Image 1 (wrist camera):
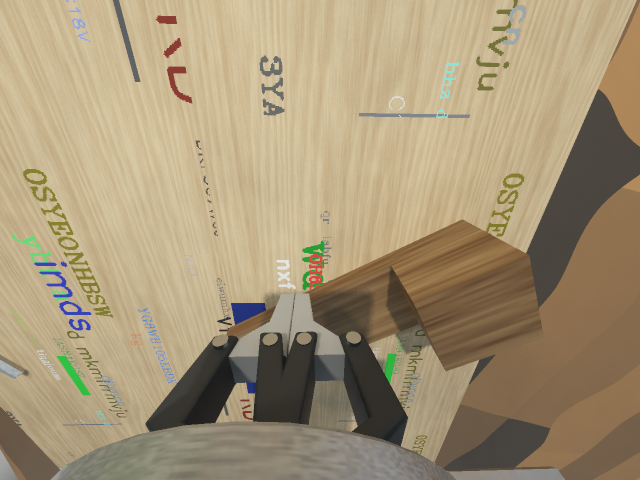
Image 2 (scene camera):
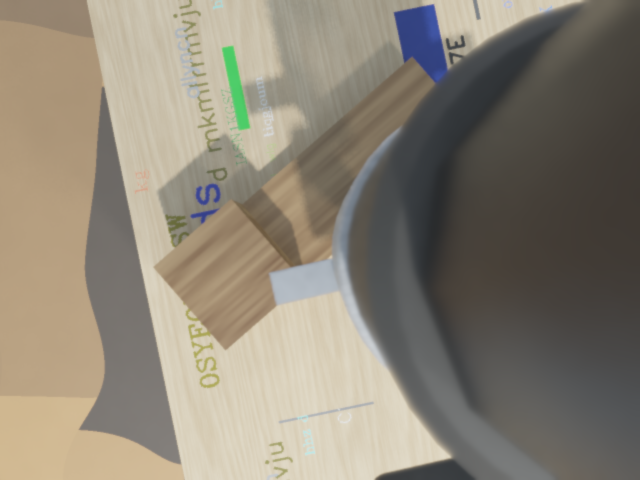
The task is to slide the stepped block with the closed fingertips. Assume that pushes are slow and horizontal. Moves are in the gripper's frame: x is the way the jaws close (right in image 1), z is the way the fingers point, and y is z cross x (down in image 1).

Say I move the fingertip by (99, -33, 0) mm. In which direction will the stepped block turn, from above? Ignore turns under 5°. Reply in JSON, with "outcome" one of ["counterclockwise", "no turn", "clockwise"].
{"outcome": "no turn"}

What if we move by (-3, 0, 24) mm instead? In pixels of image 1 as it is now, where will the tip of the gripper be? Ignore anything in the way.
(293, 274)

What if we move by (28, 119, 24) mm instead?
(344, 409)
